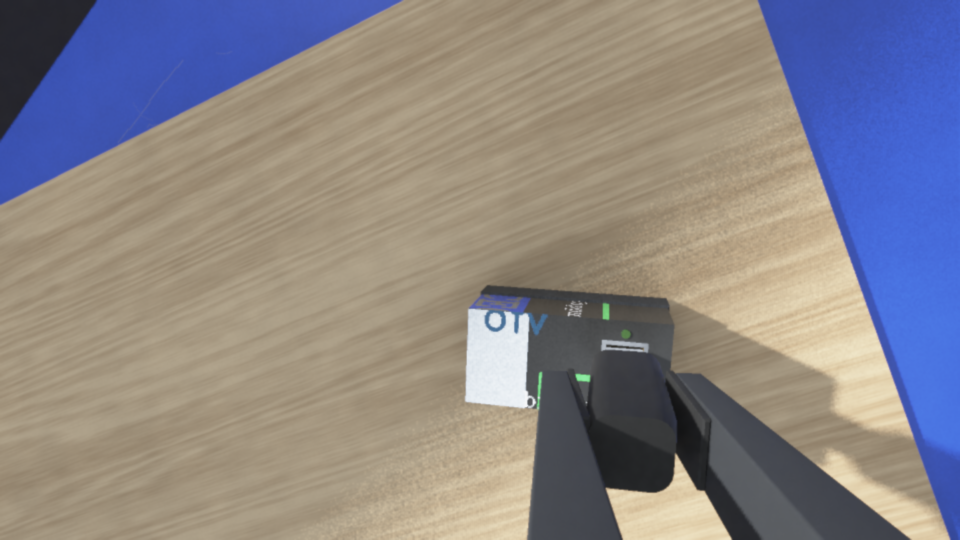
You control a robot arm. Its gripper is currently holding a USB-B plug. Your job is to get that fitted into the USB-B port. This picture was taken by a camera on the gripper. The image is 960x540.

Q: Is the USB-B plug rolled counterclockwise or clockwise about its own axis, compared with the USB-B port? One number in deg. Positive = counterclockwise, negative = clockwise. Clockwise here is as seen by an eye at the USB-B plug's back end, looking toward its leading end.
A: 1.3

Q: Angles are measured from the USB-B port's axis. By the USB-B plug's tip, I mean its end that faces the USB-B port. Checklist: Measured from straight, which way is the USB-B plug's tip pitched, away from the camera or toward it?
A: The tip is pitched 2.5° away from the camera.

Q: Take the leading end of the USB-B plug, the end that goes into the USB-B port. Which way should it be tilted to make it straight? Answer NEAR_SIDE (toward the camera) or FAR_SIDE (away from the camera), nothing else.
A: NEAR_SIDE

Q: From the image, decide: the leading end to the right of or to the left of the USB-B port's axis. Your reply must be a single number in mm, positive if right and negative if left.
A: 0

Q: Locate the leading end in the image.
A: (623, 364)

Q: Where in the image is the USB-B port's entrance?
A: (623, 362)

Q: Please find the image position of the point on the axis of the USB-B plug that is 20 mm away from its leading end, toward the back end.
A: (625, 392)

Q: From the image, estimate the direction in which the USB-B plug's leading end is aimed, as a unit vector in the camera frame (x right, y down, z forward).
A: [0.18, -0.12, 0.98]

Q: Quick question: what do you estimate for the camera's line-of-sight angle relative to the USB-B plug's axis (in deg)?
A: 15.4 deg

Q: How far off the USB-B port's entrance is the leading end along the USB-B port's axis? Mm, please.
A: 1 mm

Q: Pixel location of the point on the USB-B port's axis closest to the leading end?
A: (623, 364)

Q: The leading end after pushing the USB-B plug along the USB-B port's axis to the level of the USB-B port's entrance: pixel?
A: (623, 362)

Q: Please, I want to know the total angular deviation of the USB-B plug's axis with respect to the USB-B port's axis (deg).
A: 2.5 deg
